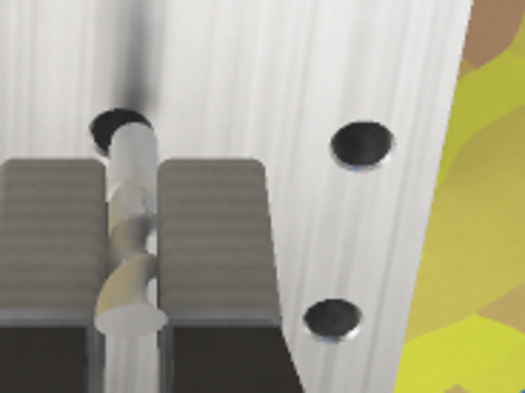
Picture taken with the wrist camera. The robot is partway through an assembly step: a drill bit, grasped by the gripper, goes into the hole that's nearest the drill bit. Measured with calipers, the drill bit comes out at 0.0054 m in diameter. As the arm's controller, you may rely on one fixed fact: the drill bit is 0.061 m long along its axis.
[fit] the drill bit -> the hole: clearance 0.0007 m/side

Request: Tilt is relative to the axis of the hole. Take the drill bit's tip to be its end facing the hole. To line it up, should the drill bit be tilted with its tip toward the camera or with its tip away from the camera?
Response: Tilt it 28° with its tip toward the camera.

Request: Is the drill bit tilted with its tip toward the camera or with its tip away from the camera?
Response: It's tilted 28° with its tip away from the camera.

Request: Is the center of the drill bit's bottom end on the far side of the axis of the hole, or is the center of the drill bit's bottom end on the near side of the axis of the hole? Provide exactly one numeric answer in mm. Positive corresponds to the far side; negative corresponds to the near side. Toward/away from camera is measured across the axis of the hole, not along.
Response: -1.2

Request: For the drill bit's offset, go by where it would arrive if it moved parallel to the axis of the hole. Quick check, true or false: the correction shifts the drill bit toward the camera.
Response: False

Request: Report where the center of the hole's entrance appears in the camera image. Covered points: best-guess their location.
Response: (120, 134)

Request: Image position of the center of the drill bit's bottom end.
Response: (134, 145)

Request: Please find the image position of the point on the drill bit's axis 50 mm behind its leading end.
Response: (131, 277)

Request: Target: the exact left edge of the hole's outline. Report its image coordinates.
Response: (91, 134)

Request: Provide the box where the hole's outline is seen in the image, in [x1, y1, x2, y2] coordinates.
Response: [91, 111, 150, 157]

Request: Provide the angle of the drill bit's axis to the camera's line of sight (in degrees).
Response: 12 deg

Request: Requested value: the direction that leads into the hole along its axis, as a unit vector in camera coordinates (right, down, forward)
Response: [0.00, -0.50, 0.87]

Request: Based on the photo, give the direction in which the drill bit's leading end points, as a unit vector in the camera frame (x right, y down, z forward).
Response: [0.00, -0.04, 1.00]

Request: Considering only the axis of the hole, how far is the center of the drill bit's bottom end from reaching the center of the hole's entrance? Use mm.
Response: 3.4 mm

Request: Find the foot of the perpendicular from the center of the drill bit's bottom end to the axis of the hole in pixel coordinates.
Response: (120, 153)

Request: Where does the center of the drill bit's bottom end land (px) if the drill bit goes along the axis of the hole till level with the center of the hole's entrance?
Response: (134, 126)
